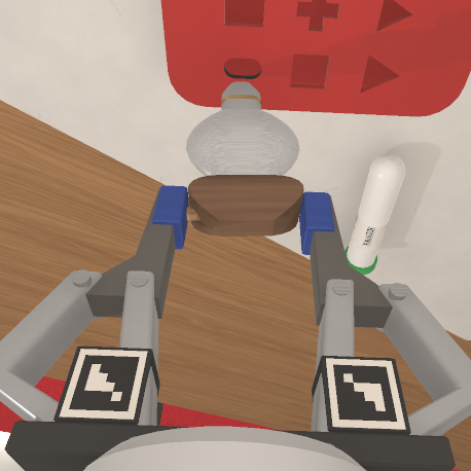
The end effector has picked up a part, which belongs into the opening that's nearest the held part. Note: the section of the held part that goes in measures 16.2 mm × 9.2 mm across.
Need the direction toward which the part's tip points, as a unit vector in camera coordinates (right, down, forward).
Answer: [-0.04, -0.77, 0.63]
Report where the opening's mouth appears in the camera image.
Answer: (242, 68)
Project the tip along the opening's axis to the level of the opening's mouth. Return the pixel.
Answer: (241, 76)
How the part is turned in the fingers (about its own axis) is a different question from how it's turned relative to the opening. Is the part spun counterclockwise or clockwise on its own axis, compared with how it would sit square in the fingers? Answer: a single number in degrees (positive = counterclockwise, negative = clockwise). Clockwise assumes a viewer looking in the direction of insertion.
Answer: -0.2
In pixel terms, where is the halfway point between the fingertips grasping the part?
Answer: (244, 202)
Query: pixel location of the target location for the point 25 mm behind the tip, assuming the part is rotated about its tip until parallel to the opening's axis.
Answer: (238, 119)
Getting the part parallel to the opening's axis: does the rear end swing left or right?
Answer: left
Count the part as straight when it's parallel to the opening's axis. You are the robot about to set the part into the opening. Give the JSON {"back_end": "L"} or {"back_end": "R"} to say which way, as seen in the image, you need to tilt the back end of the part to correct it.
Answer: {"back_end": "L"}
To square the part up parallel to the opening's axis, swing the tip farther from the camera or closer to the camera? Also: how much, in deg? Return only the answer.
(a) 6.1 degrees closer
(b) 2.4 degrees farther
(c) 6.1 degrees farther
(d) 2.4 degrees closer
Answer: c
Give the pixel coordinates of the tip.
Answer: (240, 87)
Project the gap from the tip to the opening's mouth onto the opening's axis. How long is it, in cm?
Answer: 0.93 cm
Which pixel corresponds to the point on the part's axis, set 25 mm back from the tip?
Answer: (242, 125)
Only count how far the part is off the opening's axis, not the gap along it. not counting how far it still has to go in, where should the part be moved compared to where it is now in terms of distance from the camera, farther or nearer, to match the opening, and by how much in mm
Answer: nearer, 3.7 mm
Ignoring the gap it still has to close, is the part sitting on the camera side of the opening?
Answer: No
